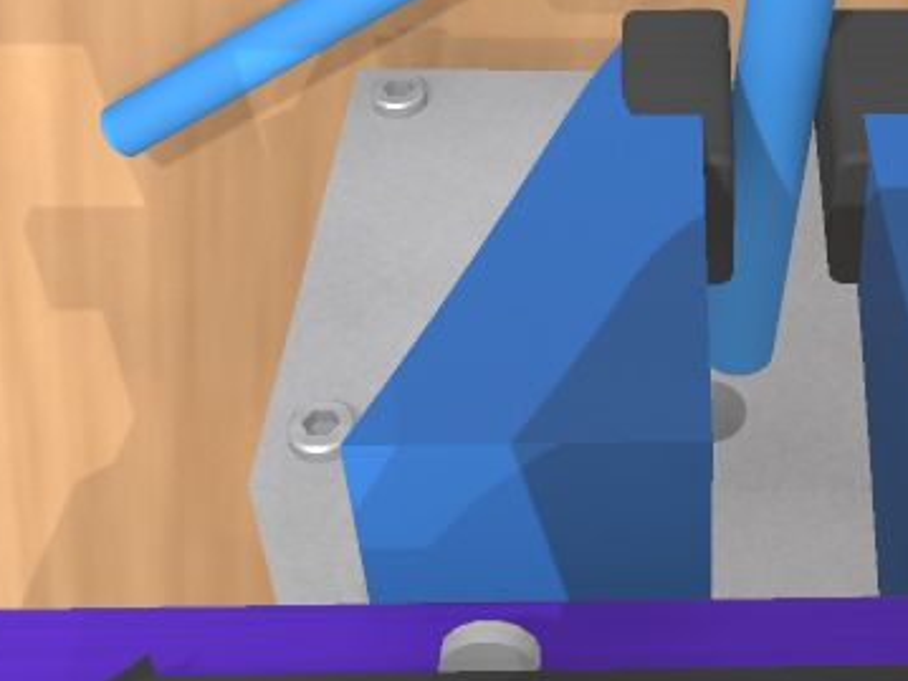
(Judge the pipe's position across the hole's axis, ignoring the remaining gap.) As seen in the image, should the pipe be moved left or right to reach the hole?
Left

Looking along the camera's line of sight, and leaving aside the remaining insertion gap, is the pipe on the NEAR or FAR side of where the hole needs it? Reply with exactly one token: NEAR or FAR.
FAR

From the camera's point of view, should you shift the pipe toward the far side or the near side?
The near side

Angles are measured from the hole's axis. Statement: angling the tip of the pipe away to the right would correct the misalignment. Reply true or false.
true

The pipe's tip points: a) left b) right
a

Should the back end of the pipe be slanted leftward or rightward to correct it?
It should be slanted leftward.
